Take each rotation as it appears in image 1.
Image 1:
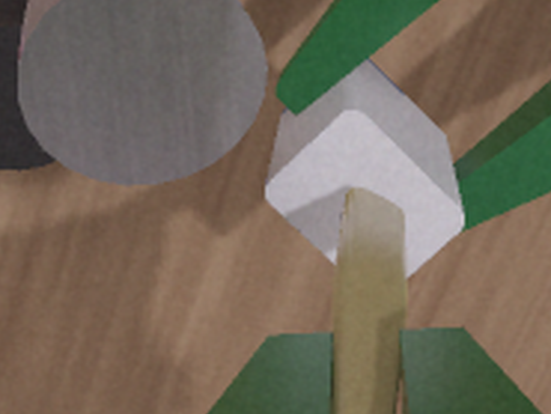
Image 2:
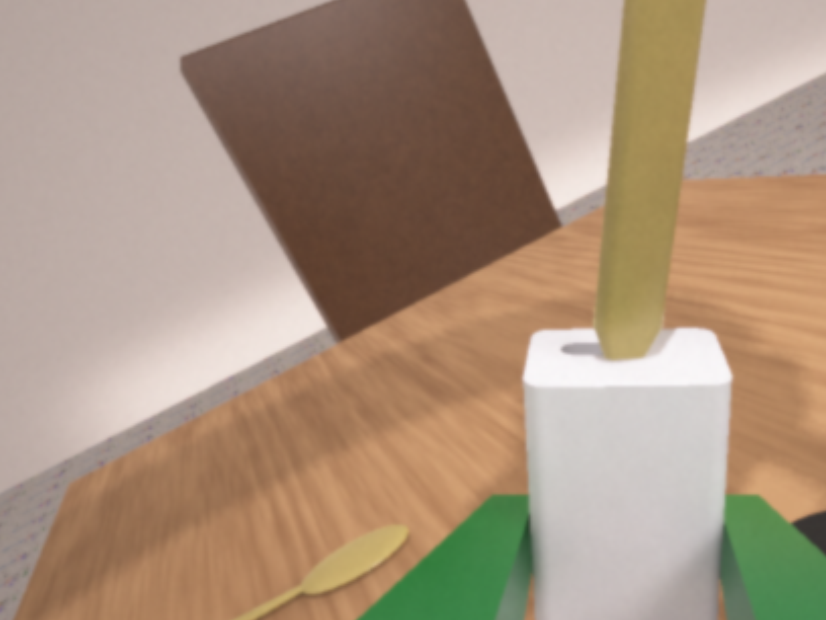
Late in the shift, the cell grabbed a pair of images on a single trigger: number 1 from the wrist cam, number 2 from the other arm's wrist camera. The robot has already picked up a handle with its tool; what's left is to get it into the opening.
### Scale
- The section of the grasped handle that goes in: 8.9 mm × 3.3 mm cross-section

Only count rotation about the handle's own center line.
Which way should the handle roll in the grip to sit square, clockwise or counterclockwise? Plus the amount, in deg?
Counterclockwise, 29°
